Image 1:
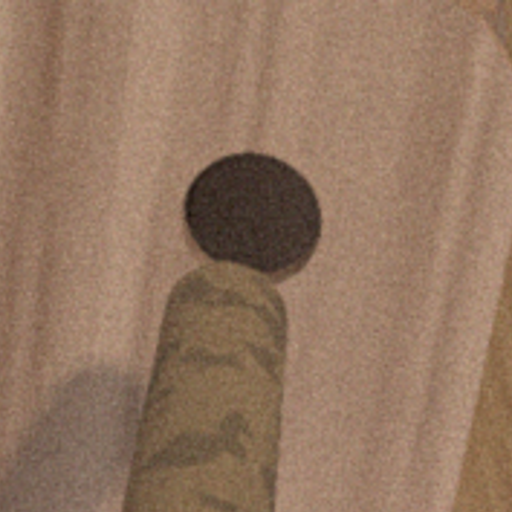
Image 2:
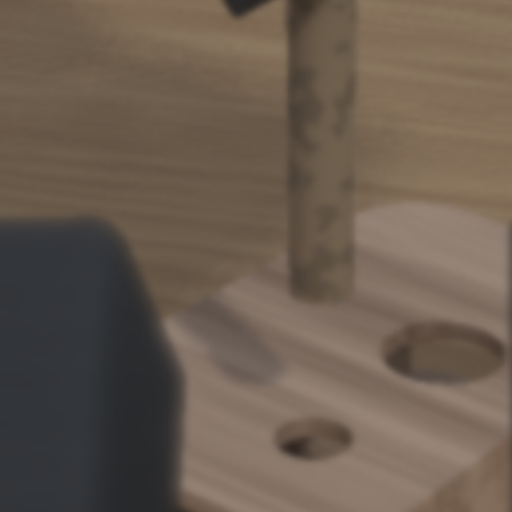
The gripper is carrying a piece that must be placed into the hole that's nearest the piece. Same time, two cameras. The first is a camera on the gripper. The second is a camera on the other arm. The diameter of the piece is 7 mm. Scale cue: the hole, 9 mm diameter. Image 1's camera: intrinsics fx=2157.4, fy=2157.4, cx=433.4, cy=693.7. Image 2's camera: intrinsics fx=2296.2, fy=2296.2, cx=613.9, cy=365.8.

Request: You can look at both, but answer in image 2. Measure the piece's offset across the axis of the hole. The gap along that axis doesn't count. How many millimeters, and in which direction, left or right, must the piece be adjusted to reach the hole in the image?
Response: 0.8 mm, left
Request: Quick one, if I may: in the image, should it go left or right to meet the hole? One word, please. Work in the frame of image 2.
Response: left
